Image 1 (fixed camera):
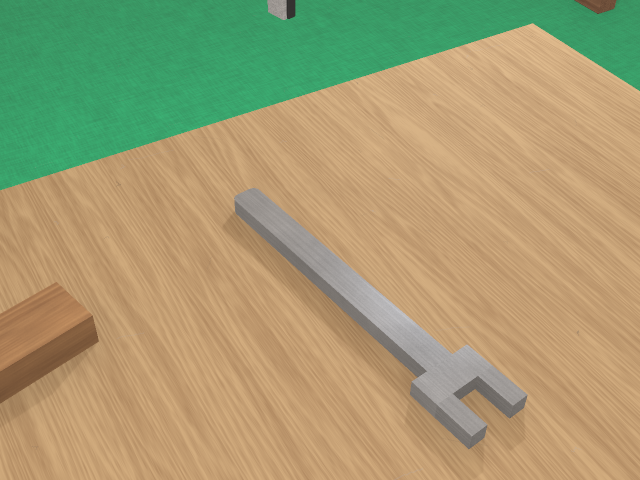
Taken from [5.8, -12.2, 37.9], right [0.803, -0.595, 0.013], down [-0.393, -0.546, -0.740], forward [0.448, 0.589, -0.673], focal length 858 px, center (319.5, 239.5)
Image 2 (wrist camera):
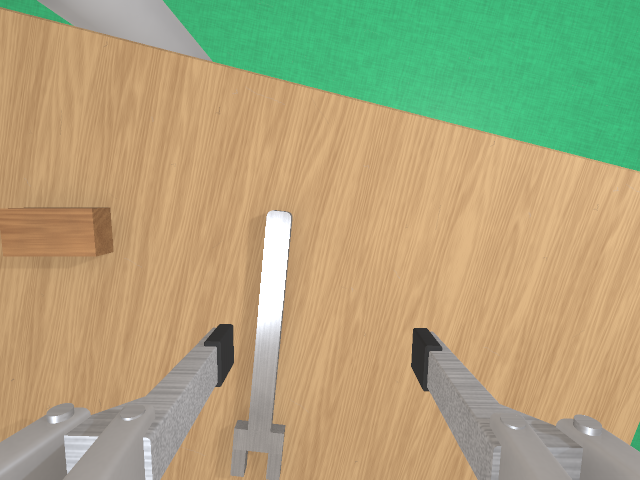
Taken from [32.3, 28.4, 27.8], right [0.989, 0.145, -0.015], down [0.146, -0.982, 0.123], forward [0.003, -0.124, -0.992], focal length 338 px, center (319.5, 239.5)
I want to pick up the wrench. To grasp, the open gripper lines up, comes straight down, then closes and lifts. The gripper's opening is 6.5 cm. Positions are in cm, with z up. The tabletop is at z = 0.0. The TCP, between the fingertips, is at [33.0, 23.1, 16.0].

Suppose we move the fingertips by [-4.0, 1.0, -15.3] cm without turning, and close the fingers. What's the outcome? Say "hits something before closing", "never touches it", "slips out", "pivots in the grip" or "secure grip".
pivots in the grip

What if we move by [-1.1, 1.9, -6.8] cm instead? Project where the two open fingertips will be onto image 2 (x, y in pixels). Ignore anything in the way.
[250, 257] and [366, 259]

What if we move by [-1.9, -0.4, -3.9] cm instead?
[216, 311] and [351, 313]
